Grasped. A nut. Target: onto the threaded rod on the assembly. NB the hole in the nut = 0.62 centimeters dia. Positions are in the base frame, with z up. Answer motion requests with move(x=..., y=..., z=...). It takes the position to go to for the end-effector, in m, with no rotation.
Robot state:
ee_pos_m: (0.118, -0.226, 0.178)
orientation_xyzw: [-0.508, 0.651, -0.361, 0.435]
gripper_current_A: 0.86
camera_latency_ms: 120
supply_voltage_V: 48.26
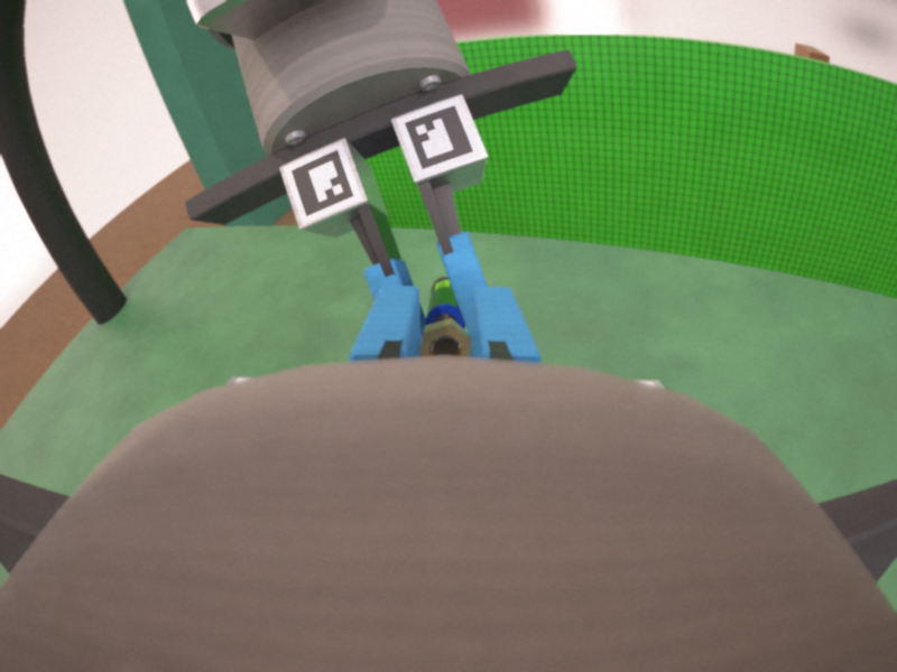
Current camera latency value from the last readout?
120 ms
